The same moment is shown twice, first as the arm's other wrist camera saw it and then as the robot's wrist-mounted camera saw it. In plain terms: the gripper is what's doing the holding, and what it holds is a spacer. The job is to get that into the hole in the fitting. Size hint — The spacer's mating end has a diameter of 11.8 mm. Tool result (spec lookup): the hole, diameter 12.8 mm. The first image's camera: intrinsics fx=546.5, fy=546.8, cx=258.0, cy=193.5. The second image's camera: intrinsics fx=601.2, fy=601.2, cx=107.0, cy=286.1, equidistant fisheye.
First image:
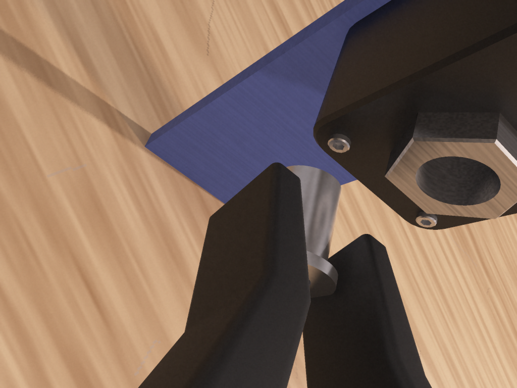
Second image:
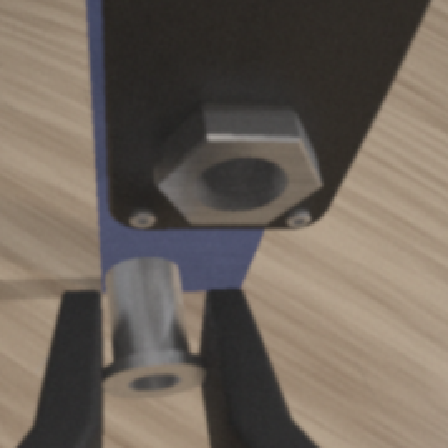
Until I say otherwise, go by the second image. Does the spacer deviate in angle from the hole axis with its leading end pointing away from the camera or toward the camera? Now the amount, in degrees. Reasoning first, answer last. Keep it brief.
Leading end at [141, 275]
10 mm back along its center line: [148, 333]
If it were straight, that would be at [143, 334]
The difference has a component of 0.4 px toward the camera
At about 2.38 px/mm, that's 0.4 / 2.38 = 0.2 mm
Its rear end leans asin(0.2 / 10) = 1° that way, so its leading end points away from the camera
=> 1 deg away

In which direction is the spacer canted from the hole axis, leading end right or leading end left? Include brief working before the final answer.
Leading end at [141, 275]
10 mm back along its center line: [148, 333]
If it were straight, that would be at [143, 334]
The difference has a component of 5.4 px right
At about 6.52 px/mm, that's 5.4 / 6.52 = 0.8 mm
Its rear end leans asin(0.8 / 10) = 5° that way, so its leading end points left
=> left

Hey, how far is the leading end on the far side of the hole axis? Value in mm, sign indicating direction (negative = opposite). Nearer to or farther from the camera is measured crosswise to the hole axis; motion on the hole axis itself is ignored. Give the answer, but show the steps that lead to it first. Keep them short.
The second image: leading end at [141, 275], hole at [241, 186]
The first image: leading end at [307, 184], hole at [456, 182]
Let g be the gap along the axis, d the offset away from the second image's camera, and s the offset to the right in the second image
s ≈ -15.4 mm
In the second image it looks 11.9 mm out along the axis: 0.83 g + 0.56 d + 0.06 s = 11.9
In the first image it looks -24.3 mm across the axis (right is positive): -0.69 d + 0.72 s = -24.3
Solving: g = 2.5 mm, d = 19.1 mm
=> 19.1

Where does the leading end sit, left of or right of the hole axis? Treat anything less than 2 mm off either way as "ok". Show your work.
Leading end at [141, 275], hole at [241, 186]
Gap along the axis ≈ 2.8 mm
Pushed straight in, it lands at [141, 260]
Its miss has a component of 104.7 px left
Scale that way ≈ 6.78 px/mm
Offset = 104.7 / 6.78 = 15.4 mm
=> left
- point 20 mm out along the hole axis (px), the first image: [438, 295]
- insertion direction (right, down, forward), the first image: [0.31, -0.81, 0.50]
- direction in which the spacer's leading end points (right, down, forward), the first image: [0.24, -0.84, 0.49]
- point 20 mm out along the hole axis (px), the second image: [258, 326]
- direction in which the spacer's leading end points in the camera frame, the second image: [-0.08, -0.89, 0.46]
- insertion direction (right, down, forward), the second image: [0.00, -0.90, 0.43]
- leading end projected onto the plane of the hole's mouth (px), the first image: [312, 172]

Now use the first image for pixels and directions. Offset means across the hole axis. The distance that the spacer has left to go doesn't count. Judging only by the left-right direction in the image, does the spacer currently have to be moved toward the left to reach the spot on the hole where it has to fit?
No

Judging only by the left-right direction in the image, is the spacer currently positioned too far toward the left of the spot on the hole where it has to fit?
Yes

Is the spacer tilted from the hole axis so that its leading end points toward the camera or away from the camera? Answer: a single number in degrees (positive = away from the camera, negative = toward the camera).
-2
